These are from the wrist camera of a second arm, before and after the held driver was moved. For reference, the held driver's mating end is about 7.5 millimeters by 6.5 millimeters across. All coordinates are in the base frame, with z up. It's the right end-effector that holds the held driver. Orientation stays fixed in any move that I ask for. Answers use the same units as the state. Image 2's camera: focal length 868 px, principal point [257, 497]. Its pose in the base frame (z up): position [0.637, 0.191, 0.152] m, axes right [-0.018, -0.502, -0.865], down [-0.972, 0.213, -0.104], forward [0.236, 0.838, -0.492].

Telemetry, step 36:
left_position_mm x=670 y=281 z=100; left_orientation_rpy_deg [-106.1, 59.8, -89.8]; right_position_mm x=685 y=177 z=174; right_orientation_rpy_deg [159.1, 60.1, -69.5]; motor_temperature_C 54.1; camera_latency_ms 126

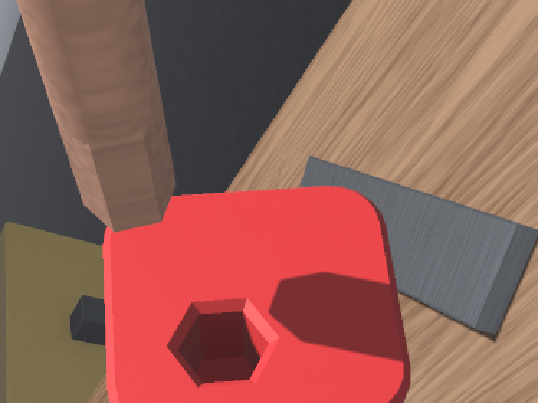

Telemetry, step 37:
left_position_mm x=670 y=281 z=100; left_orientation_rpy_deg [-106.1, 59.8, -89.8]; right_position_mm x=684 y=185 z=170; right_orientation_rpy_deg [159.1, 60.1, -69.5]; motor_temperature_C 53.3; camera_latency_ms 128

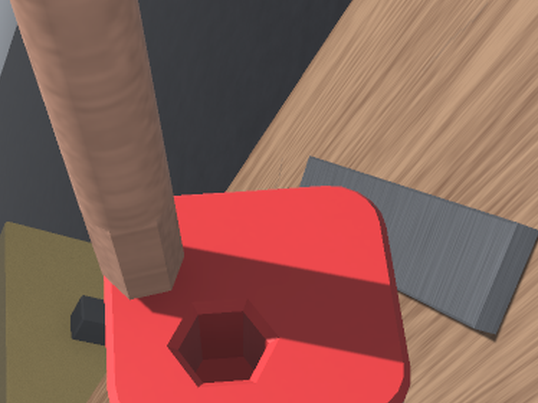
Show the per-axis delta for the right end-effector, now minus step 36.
x=-1 y=8 z=-4
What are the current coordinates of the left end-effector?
x=670 y=281 z=100
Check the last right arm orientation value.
[159.1, 60.1, -69.5]
